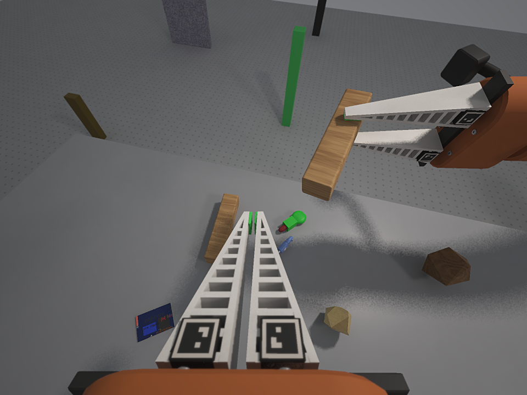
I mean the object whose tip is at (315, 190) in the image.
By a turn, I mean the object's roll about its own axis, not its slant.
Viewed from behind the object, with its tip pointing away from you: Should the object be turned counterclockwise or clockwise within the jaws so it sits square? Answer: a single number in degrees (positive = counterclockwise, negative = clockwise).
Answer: 7
